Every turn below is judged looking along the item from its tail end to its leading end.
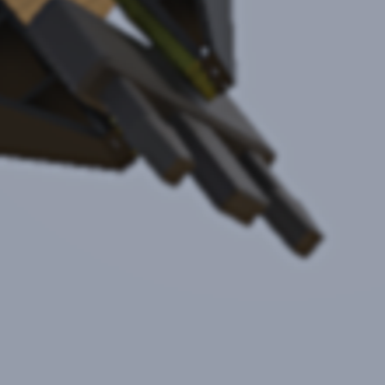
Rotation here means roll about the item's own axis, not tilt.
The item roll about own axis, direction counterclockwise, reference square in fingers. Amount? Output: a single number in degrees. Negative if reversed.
-20.0
